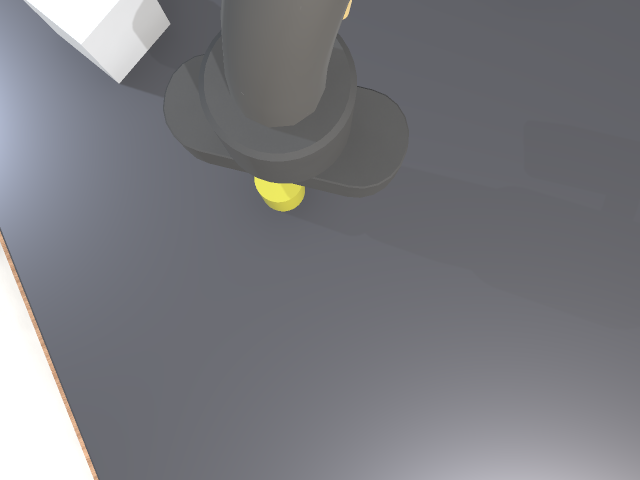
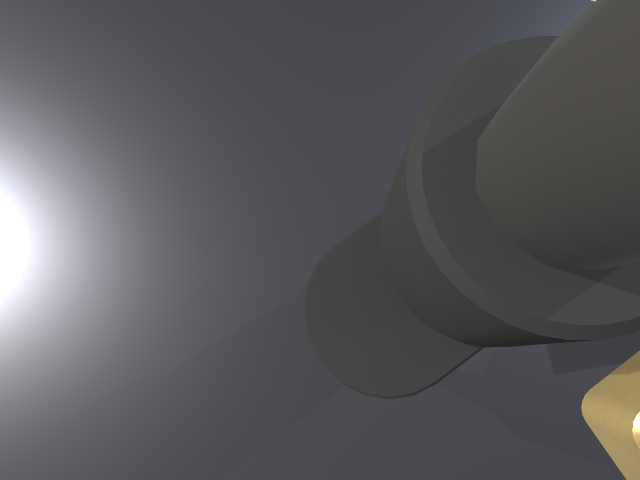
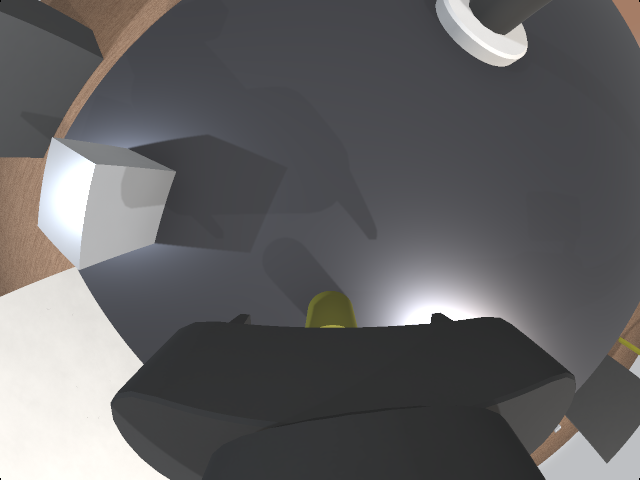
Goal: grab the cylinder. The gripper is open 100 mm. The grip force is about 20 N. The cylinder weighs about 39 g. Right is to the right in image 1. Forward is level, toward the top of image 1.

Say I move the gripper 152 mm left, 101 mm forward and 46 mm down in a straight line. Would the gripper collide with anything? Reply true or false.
true
